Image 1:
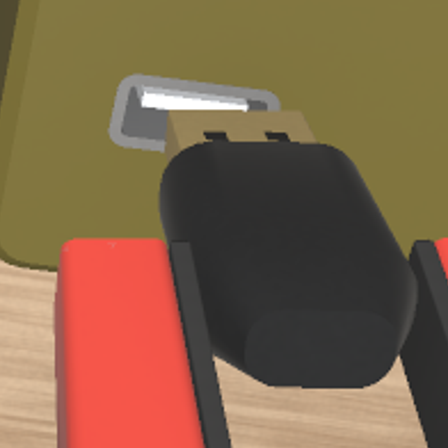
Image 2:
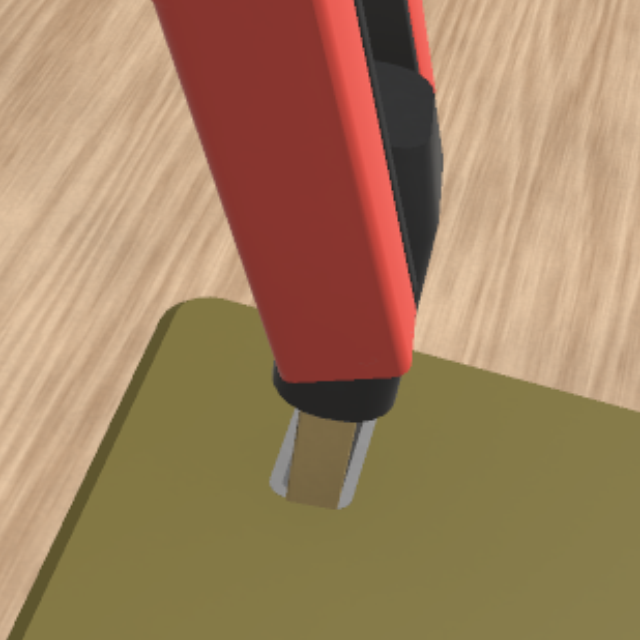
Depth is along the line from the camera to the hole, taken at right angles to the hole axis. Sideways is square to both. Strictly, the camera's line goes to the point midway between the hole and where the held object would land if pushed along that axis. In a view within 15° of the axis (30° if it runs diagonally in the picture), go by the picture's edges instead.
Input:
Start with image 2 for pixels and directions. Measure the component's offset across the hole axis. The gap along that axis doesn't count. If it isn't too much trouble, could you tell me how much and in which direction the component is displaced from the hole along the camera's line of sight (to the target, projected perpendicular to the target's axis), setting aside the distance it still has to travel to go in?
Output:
3.3 mm toward the camera
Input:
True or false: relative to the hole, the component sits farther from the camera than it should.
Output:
False
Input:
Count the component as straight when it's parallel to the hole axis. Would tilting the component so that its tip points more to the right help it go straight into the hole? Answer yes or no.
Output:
yes
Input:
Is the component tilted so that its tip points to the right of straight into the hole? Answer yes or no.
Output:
no
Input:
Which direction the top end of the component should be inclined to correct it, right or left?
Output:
It should be inclined to the left.
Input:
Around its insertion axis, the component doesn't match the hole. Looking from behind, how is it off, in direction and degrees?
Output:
Counter-clockwise by 7°
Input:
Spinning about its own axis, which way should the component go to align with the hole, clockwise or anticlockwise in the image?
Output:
It should go clockwise.
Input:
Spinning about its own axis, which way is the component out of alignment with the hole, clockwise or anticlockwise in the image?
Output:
It's out anticlockwise.
